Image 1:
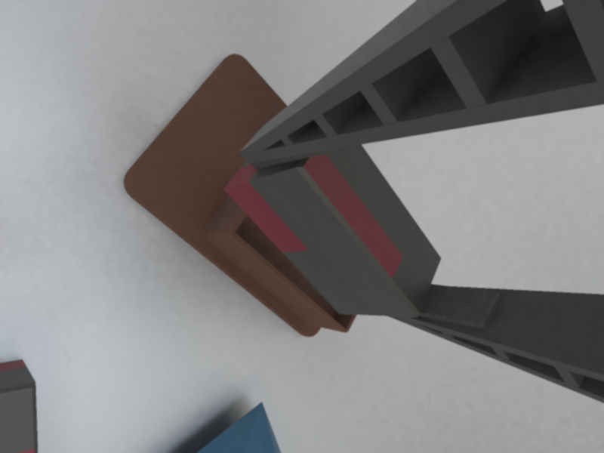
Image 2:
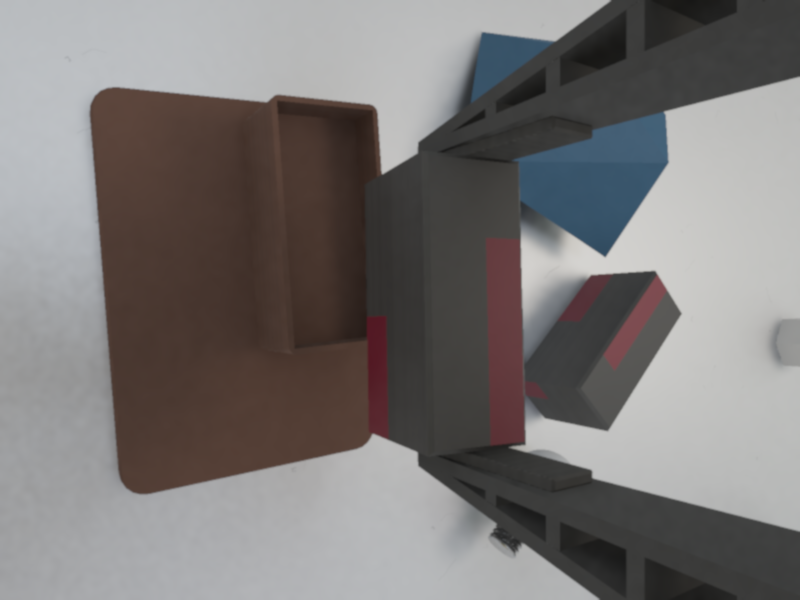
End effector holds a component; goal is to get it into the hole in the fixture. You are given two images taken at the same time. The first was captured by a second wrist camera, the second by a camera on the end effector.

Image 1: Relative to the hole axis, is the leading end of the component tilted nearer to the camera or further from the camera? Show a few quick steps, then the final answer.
If it were straight, the component would be seen about 36° from end-on
It's seen about 42° from end-on
Its back end leans 42 - 36 = 6° further from the camera, so its leading end points nearer to the camera
So: Nearer
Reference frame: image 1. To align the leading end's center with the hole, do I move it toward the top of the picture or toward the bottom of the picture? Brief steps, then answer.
Leading end at (301, 230), hole at (312, 255)
Gap along the axis ≈ 23.8 mm
Pushed straight in, it lands at (263, 232)
Its miss has a component of 22.8 px toward the top of the picture
Scale that way ≈ 2.61 px/mm
Offset = 22.8 / 2.61 = 8.7 mm
So: Down
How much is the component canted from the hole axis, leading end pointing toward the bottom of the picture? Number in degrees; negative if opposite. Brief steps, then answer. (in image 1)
Leading end at (301, 230)
30 mm back along its center line: (371, 220)
If it were straight, that would be at (364, 227)
The difference has a component of 7.7 px toward the top of the picture
At about 3.57 px/mm, that's 7.7 / 3.57 = 2.2 mm
Its back end leans asin(2.2 / 30) = 4° that way, so its leading end points toward the bottom of the picture
So: 4
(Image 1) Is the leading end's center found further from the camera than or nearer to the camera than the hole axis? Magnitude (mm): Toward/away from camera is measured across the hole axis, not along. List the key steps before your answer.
Image 1: leading end at (301, 230), hole at (312, 255)
Image 2: leading end at (408, 307), hole at (335, 225)
Let g be the gap along the axis, d the offset away from image 1's camera, and s the offset downward in image 1
s ≈ -8.7 mm
In image 1 it looks -4.0 mm out along the axis: 0.61 g + 0.79 d + 0.03 s = -4.0
In image 2 it looks 11.7 mm out along the axis: 0.44 g - 0.37 d + 0.82 s = 11.7
Solving: g = 23.5 mm, d = -22.9 mm
So: 22.9 mm nearer
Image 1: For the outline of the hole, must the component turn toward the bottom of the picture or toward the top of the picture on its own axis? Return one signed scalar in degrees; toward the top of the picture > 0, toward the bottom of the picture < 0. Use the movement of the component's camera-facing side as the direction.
-4
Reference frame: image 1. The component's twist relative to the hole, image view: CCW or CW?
CW
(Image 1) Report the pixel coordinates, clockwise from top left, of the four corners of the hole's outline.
(276, 172), (375, 273), (346, 329), (234, 232)
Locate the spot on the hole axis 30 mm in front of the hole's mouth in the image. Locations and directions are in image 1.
(365, 256)
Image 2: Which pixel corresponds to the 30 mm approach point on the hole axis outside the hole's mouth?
(389, 209)
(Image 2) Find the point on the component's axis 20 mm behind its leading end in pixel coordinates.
(446, 304)
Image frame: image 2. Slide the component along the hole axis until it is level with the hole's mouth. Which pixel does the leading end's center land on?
(364, 308)
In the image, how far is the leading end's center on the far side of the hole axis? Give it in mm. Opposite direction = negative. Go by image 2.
5.2
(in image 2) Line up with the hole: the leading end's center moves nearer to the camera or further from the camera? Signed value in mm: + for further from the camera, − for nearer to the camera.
-5.2
